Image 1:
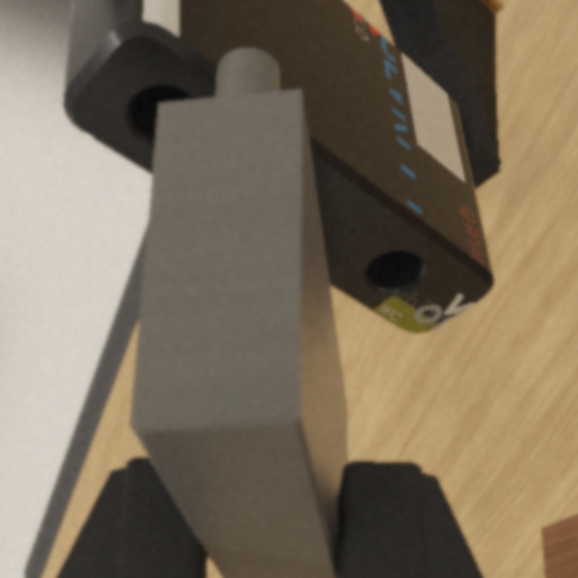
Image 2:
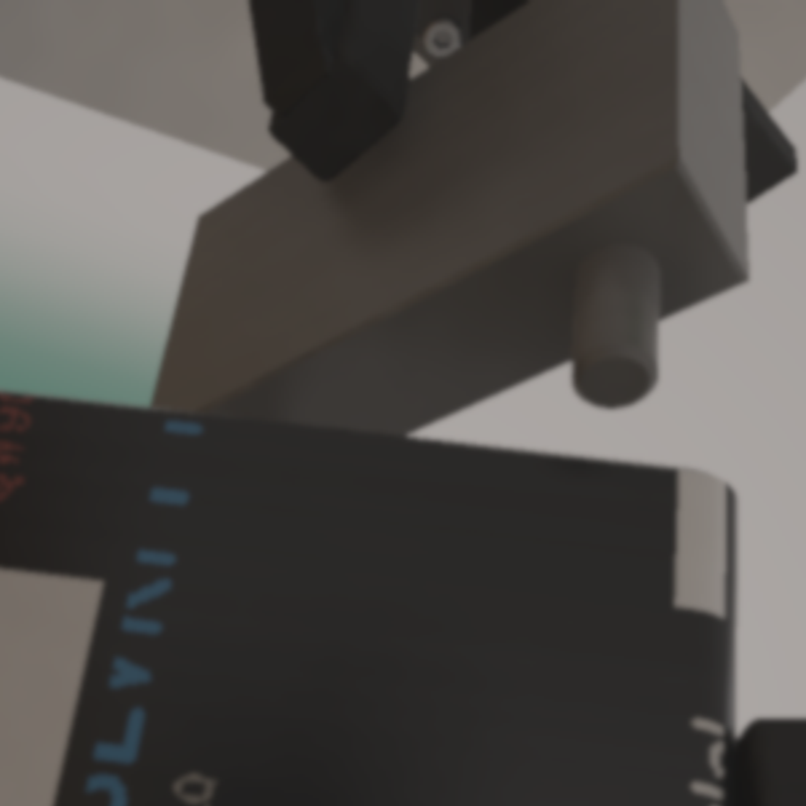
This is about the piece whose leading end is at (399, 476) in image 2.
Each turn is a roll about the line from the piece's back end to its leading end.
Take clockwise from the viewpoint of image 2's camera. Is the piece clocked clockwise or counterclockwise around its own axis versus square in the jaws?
clockwise
